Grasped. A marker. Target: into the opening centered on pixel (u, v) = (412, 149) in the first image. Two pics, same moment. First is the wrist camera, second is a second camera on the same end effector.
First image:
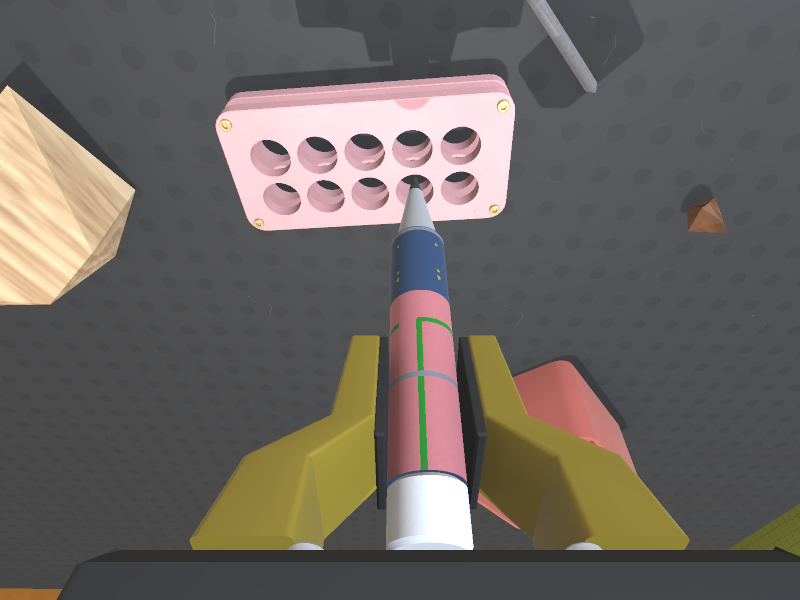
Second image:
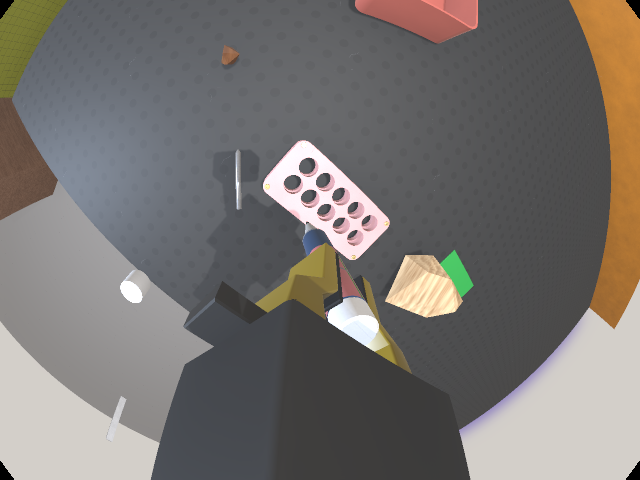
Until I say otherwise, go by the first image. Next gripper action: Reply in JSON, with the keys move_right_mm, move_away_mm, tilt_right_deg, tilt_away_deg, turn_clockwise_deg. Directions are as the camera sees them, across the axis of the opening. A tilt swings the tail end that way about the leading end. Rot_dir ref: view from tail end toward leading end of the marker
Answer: {"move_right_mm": -0.4, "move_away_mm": 10.9, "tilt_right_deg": 0, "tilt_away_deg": -3, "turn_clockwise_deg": 0}
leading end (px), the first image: (414, 178)
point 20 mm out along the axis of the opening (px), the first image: (413, 172)
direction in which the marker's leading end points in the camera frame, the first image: [0.00, -0.73, 0.68]
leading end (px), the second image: (307, 222)
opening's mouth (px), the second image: (310, 198)
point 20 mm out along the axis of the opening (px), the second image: (312, 204)
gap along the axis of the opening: 44 mm
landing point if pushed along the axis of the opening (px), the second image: (302, 206)
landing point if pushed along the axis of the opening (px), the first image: (412, 125)
